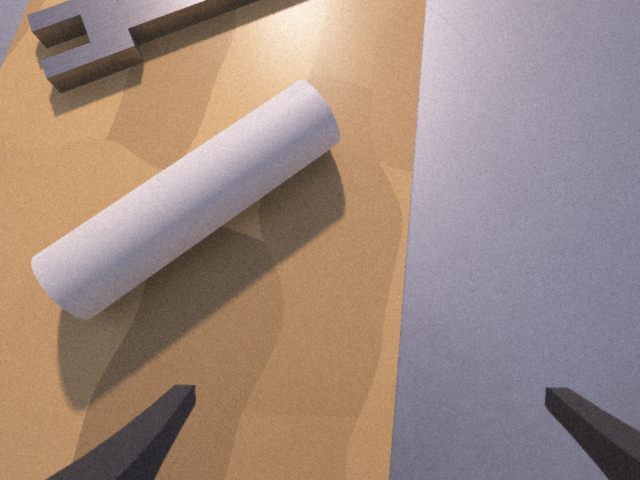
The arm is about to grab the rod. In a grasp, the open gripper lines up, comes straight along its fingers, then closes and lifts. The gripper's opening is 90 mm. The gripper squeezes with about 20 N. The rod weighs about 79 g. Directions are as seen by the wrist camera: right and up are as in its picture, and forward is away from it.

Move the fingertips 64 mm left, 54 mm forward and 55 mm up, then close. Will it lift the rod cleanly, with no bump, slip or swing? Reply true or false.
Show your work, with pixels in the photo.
Open fingertips: (75, 201) and (304, 200)
Their height above the table: 19 mm
Way in: clear.
The fingers overlap it by 14 mm from their tips.
They meet a corner or a slope.
That's too steep for friction to hold.
Answer: false
